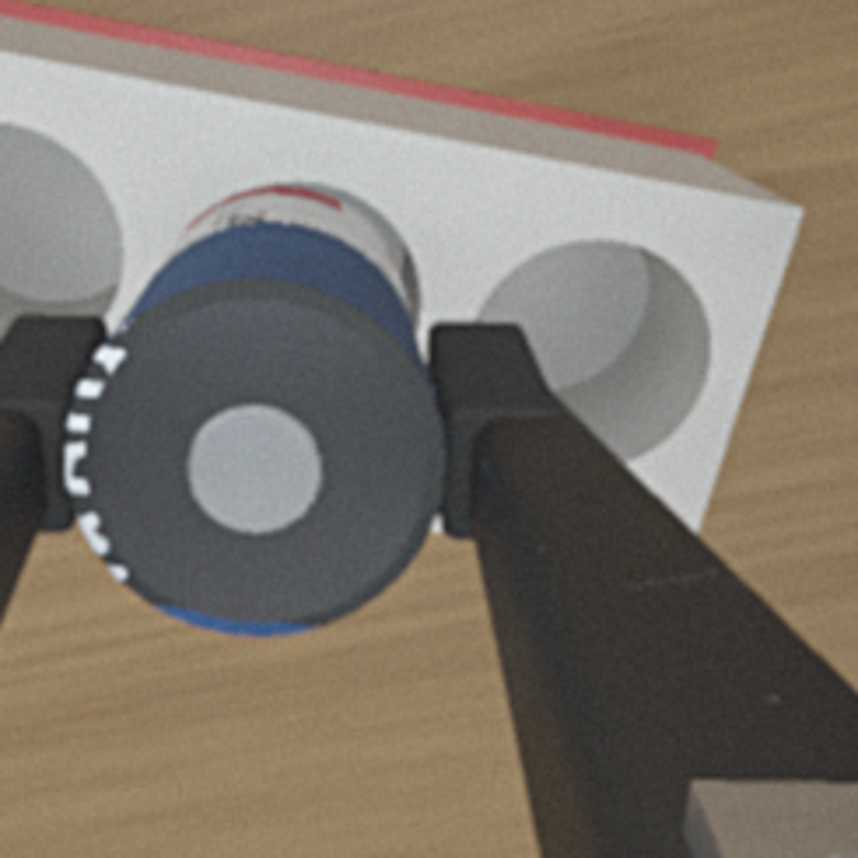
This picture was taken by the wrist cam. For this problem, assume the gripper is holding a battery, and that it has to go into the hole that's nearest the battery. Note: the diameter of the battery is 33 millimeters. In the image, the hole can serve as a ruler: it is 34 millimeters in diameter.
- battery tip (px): x=280, y=308
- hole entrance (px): x=297, y=305
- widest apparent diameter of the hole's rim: 249 px
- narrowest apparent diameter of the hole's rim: 238 px
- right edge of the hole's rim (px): x=420, y=314
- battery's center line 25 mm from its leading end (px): x=272, y=357
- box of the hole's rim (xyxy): [172, 181, 421, 420]
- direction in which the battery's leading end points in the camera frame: [0.01, -0.28, 0.96]
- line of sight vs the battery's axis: 13°
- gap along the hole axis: 2.3 mm
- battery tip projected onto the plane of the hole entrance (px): x=281, y=303

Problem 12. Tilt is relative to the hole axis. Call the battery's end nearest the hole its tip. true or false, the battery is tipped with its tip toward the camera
false

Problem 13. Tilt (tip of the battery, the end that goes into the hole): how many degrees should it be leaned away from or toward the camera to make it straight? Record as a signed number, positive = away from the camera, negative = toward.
-3°

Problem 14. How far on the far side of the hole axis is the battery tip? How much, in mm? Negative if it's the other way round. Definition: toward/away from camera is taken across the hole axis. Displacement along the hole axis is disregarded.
0.0
